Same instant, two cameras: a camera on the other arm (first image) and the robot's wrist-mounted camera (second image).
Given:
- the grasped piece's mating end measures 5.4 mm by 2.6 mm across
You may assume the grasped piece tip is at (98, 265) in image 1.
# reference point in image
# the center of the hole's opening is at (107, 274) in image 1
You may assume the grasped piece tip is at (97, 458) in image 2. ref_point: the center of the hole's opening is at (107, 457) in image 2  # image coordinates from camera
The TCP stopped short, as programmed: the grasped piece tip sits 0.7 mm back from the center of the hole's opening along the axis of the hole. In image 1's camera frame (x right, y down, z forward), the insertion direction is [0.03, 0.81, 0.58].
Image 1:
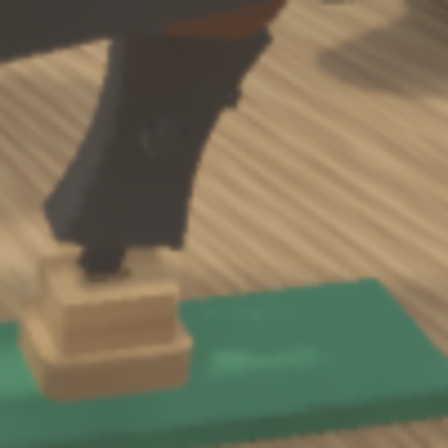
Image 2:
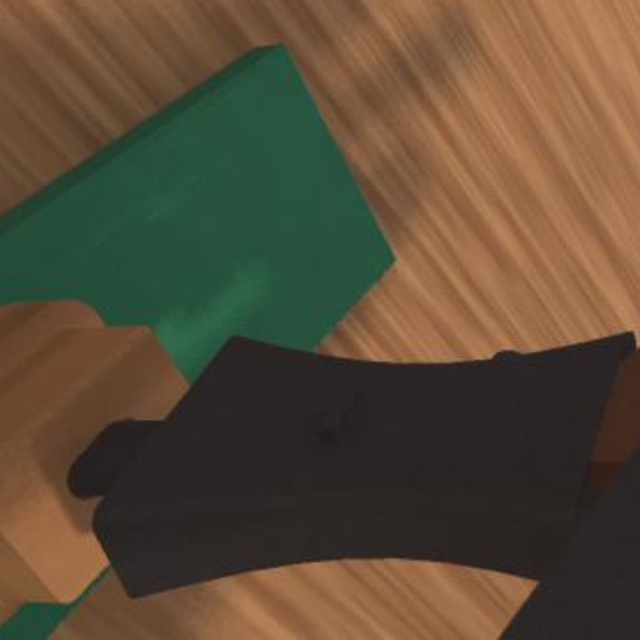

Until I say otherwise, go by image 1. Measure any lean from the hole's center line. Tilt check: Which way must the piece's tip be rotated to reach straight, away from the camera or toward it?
The tip must be rotated 7.3° toward the camera.
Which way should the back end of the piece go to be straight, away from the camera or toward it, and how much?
Away from the camera, 7.3 degrees.
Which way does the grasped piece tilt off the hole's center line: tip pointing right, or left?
left
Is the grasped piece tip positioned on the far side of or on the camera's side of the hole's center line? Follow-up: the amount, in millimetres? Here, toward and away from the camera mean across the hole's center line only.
far side, 0.6 mm
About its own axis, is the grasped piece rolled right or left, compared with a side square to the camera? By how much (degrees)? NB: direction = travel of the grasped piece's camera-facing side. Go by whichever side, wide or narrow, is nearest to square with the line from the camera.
Can't tell exactly from this view: probably between 9.0° right and 53.0° right. A closer look or another angle would help.
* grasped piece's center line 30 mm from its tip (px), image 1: (182, 45)
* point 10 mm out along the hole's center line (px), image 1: (112, 197)
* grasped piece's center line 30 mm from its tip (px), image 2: (561, 454)
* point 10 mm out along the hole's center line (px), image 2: (228, 457)
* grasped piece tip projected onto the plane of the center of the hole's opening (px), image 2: (88, 458)
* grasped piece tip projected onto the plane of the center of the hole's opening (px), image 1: (98, 271)
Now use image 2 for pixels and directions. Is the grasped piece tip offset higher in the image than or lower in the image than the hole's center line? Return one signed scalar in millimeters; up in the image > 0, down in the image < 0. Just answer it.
0.0
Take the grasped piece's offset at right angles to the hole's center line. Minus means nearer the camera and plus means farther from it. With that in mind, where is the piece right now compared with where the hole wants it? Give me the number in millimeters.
-1.3 mm
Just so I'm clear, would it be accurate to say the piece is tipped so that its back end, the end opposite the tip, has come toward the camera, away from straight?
No
